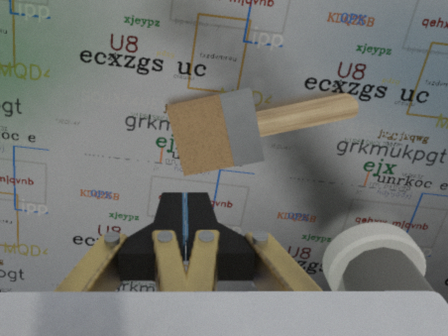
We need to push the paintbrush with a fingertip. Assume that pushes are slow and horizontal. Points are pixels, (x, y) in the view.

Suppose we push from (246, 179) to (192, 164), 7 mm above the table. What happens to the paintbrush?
It slides, and turns clockwise by about 10° (seen from above).
